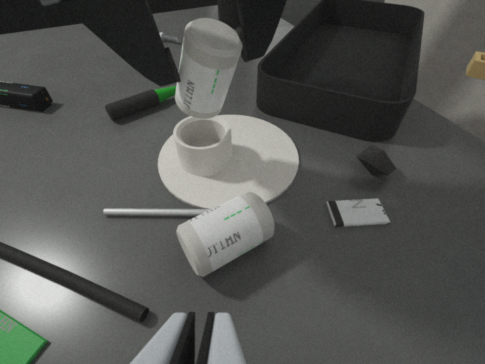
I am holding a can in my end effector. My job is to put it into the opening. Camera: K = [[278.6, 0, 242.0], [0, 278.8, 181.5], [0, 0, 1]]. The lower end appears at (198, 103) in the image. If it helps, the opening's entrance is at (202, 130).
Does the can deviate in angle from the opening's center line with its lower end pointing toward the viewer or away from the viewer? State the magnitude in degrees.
Away, 13.7°
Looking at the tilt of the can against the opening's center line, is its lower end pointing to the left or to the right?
Left
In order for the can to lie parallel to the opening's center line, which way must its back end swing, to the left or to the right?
Left
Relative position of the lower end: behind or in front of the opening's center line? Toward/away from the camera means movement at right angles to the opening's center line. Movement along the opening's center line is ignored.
In front
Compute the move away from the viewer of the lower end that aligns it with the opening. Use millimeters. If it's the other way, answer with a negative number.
+2
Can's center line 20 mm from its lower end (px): (205, 75)
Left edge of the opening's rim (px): (179, 132)
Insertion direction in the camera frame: [0.00, 0.68, 0.73]
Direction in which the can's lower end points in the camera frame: [-0.31, 0.51, 0.81]
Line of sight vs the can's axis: 47.3°
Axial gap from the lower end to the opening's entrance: 21 mm
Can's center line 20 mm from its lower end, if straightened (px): (194, 69)
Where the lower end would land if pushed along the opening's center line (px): (202, 132)
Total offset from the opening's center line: 2 mm
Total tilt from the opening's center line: 20.7°
